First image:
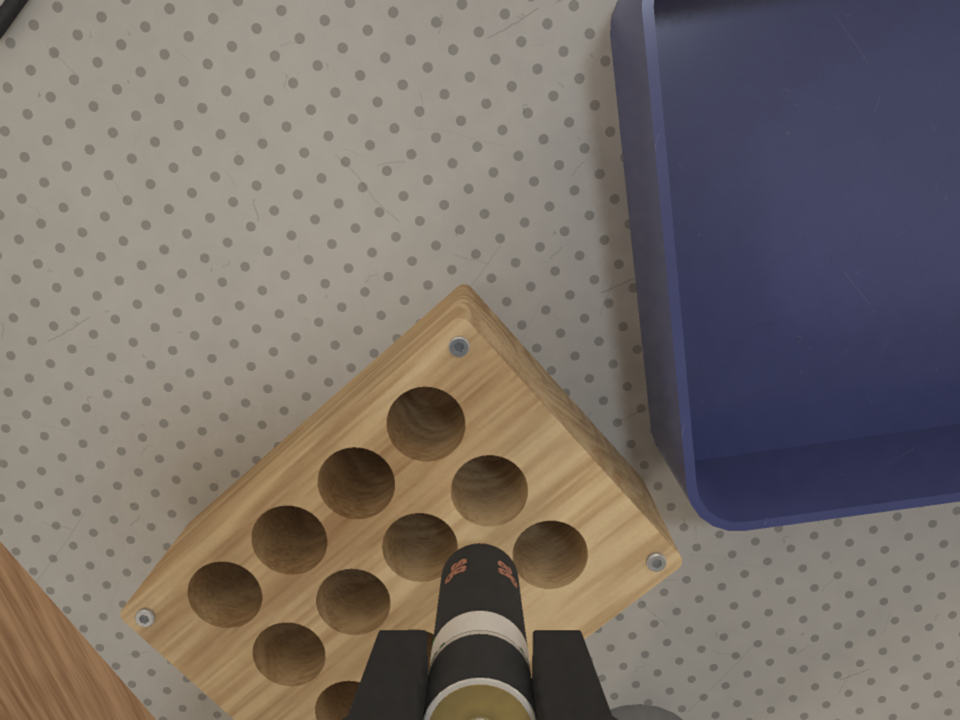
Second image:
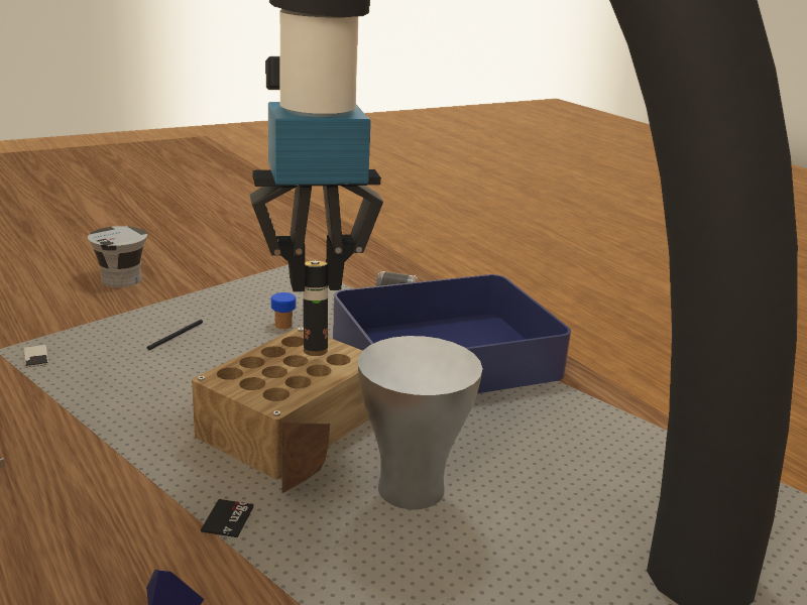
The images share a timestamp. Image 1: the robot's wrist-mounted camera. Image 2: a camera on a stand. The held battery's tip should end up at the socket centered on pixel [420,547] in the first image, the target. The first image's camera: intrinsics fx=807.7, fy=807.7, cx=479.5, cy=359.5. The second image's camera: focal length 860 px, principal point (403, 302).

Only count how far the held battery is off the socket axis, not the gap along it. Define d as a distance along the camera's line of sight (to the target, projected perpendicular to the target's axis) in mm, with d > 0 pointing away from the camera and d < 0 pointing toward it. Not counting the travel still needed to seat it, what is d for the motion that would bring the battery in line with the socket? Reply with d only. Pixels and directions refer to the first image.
-1.2
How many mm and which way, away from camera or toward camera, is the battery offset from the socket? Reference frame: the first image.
1.2 mm away from the camera.
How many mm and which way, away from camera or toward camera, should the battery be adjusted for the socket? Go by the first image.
1.2 mm toward the camera.
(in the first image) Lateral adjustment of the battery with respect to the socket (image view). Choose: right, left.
Left
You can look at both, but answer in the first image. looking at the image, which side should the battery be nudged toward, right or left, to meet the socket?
left
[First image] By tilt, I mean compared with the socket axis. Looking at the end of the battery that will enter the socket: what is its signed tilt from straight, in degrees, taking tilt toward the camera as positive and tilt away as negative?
-9°
